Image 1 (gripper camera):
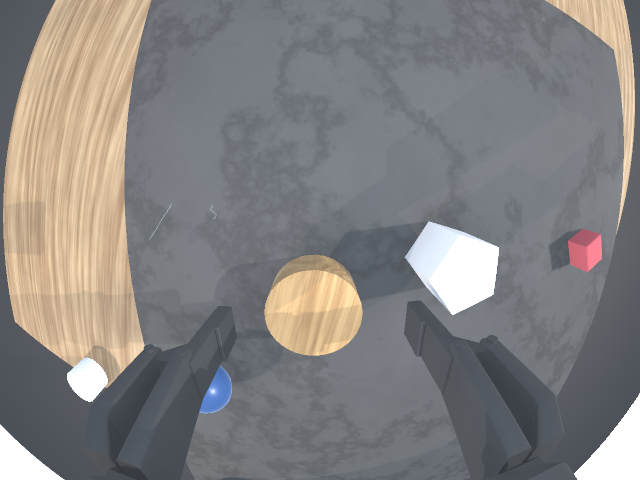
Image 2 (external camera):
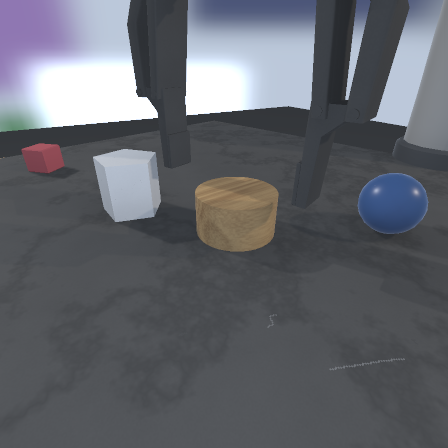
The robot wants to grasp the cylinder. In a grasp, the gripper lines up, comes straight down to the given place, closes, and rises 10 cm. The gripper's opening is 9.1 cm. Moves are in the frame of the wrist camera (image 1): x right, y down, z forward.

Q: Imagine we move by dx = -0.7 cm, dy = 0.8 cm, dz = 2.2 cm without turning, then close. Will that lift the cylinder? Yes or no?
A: Yes

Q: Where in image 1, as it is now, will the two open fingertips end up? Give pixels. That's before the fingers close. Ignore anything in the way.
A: (234, 324) and (382, 321)

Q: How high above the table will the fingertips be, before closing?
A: 1.6 cm

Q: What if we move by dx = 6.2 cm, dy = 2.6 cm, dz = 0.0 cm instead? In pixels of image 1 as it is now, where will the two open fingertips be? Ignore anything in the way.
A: (350, 369) and (493, 349)

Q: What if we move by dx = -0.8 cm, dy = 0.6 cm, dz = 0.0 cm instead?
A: (221, 332) and (390, 330)
